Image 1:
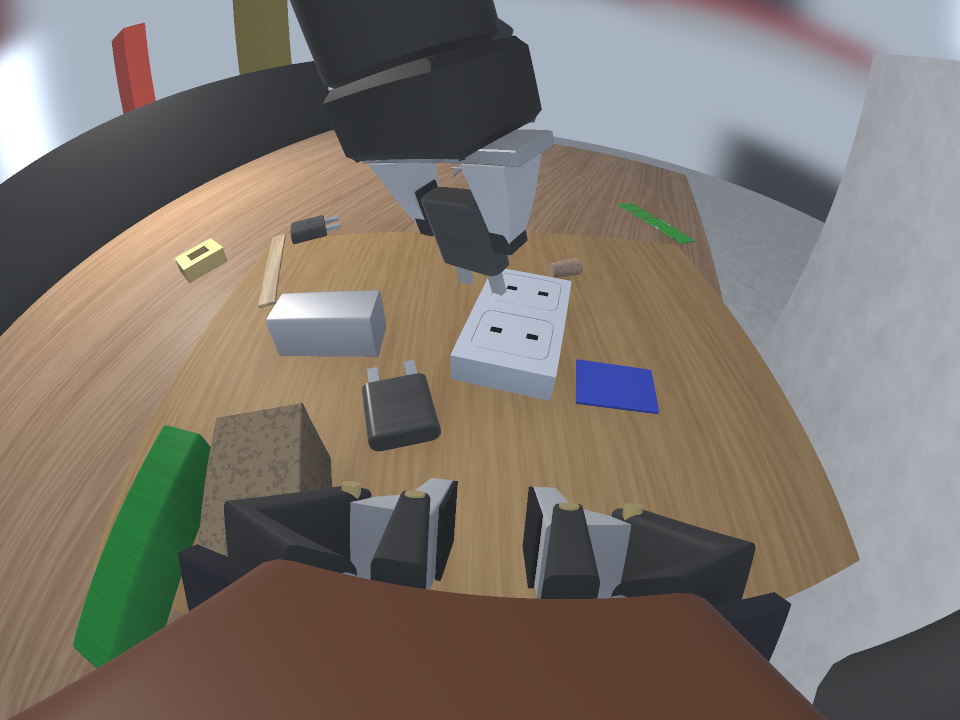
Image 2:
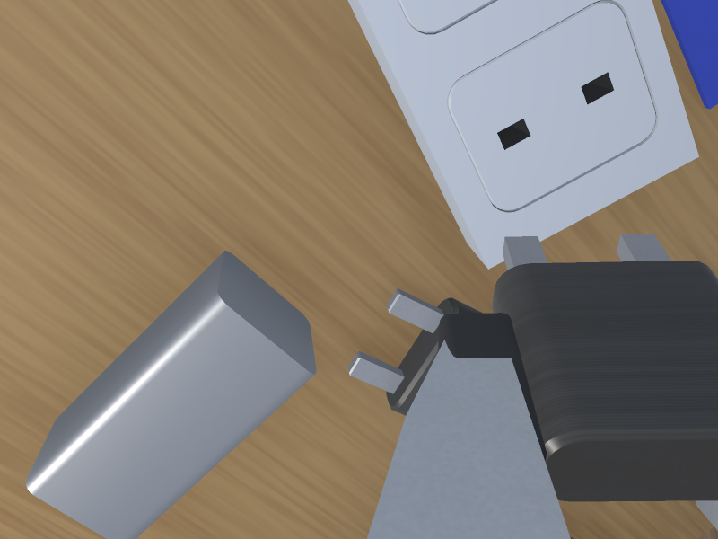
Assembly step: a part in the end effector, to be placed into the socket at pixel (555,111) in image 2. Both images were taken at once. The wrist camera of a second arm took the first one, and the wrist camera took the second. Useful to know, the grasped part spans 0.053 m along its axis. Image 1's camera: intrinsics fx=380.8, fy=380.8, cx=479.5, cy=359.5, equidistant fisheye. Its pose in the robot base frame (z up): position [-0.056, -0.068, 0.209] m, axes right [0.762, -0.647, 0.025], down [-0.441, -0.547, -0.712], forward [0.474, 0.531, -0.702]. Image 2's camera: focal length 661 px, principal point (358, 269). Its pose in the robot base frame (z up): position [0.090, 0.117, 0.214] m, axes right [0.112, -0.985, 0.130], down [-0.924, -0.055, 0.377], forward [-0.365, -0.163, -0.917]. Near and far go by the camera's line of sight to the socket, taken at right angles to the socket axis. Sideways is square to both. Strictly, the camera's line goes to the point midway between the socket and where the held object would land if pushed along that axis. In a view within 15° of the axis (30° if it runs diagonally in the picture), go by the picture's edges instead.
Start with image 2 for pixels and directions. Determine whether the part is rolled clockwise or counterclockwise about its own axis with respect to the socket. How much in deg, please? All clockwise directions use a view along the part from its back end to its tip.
Clockwise, 25°

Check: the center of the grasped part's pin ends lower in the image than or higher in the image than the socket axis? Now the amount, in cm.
Lower, 2.10 cm

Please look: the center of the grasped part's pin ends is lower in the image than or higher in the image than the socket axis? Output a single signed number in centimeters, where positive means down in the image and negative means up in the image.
+2.10

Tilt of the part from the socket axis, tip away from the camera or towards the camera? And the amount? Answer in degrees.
Away, 1°

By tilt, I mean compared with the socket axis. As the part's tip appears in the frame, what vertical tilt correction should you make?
Tip tilted down

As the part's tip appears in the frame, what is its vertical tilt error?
Tip tilted up
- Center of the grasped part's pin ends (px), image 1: (482, 286)
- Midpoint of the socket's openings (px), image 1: (514, 333)
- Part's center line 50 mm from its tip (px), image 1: (456, 201)
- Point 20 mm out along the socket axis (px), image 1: (517, 306)
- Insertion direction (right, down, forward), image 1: [-0.02, 0.71, 0.70]
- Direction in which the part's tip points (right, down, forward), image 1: [0.24, 0.64, 0.73]
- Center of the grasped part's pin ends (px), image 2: (576, 242)
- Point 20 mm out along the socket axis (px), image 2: (594, 126)
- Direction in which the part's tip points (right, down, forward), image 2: [0.01, -0.58, 0.81]
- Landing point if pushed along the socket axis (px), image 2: (510, 190)
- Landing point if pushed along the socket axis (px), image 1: (481, 340)

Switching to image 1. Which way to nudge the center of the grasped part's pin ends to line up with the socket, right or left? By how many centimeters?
Right, 1.90 cm

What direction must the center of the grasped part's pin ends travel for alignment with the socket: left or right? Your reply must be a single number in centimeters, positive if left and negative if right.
-1.90
